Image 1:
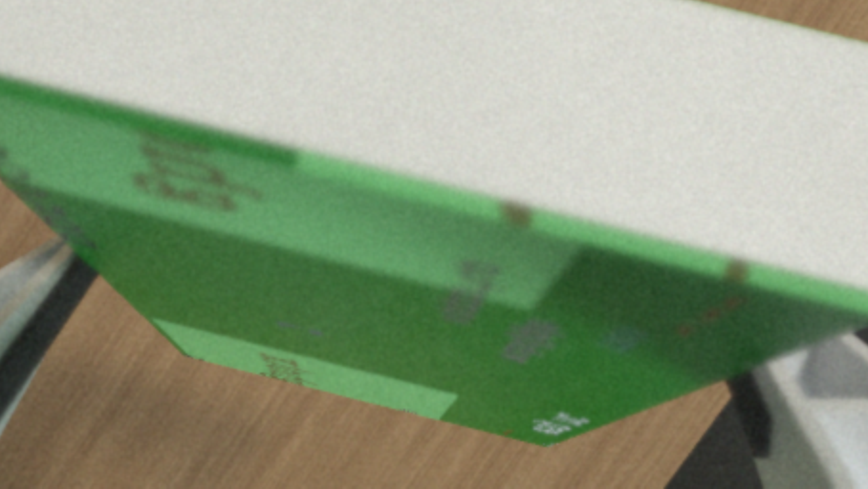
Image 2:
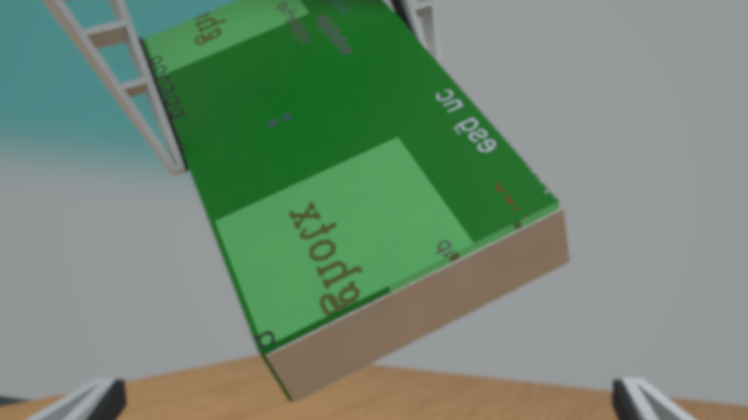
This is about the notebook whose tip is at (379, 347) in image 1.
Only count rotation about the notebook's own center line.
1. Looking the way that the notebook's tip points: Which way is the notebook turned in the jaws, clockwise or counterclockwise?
clockwise
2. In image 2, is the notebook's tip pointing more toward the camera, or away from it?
toward
